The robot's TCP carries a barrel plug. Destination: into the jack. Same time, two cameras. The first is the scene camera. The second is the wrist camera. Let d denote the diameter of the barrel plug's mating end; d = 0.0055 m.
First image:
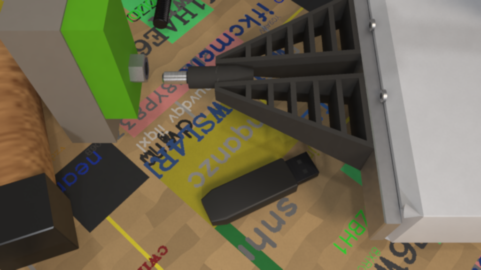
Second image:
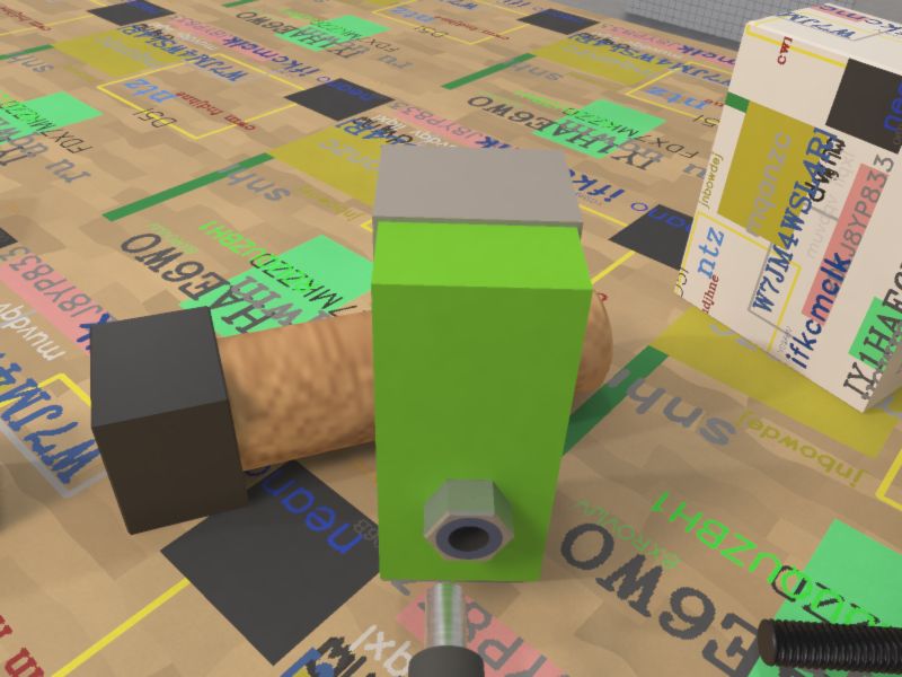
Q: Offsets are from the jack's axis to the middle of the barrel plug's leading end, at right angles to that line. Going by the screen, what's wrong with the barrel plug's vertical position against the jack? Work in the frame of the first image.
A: It's low
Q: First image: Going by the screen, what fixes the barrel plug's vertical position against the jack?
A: Bring it higher
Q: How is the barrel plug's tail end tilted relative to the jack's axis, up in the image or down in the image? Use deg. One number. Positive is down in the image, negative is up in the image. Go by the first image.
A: -1
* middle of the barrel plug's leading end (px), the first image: (162, 77)
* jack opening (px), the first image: (146, 68)
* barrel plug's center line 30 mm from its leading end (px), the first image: (234, 77)
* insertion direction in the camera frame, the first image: [-1.00, 0.00, 0.00]
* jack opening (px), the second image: (469, 538)
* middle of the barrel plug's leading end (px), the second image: (445, 589)
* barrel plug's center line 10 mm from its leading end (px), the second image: (446, 658)
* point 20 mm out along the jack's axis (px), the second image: (473, 674)
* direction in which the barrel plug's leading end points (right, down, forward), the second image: [-0.02, -0.62, 0.79]
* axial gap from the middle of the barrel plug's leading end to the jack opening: 6.9 mm
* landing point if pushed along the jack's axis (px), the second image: (445, 547)
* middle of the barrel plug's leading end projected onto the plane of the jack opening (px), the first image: (146, 77)
